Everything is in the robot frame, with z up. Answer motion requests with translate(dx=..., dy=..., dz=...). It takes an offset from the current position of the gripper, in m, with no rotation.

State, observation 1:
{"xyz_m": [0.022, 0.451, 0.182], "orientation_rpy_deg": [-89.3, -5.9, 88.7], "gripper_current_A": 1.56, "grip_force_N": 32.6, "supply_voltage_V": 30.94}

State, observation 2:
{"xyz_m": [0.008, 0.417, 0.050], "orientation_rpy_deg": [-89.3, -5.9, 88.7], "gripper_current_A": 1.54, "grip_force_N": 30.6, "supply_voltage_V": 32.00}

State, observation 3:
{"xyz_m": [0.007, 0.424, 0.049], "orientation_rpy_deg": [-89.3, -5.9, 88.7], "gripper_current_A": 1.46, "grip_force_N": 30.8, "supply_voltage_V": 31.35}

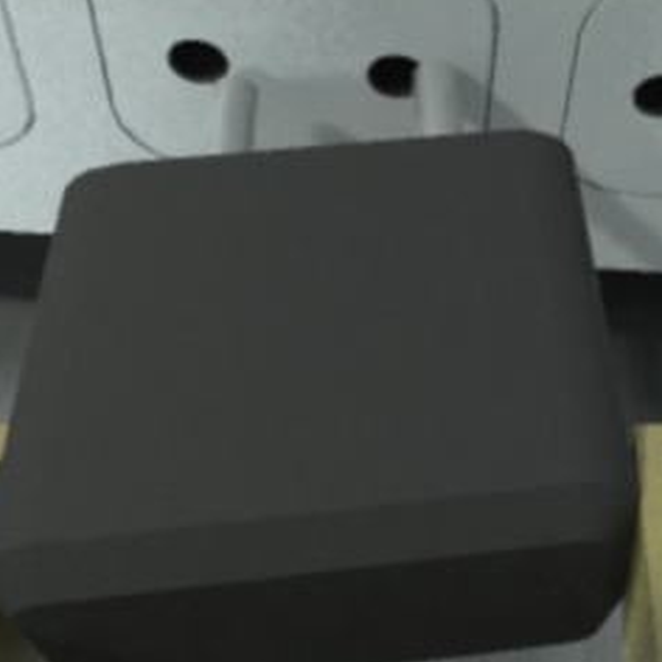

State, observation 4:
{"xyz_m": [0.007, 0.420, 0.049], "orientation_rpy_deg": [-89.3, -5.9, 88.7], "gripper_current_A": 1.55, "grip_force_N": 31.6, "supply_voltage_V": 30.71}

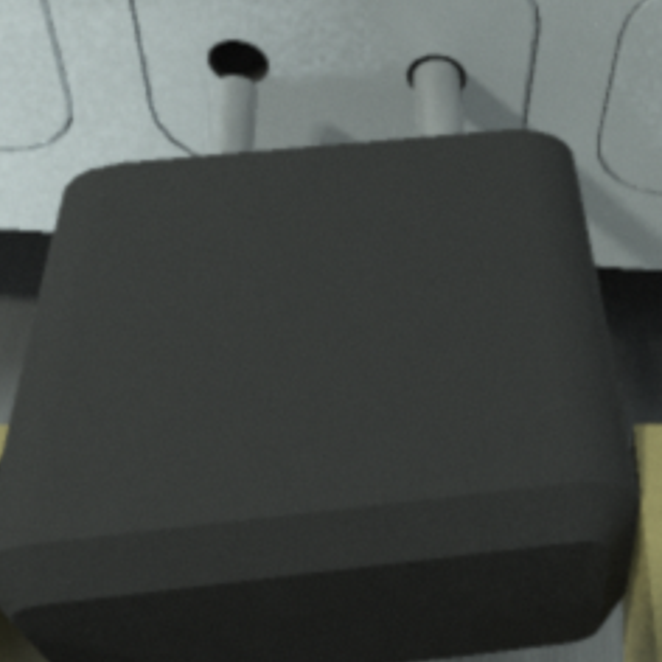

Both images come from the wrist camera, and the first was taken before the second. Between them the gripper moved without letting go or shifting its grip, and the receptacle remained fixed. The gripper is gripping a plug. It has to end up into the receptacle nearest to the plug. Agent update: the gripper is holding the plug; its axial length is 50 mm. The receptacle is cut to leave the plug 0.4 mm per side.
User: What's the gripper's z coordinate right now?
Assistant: 0.049
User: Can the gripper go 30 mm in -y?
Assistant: translate(dx=0.000, dy=-0.030, dz=0.000)
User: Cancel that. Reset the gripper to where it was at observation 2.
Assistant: translate(dx=0.001, dy=-0.003, dz=0.001)
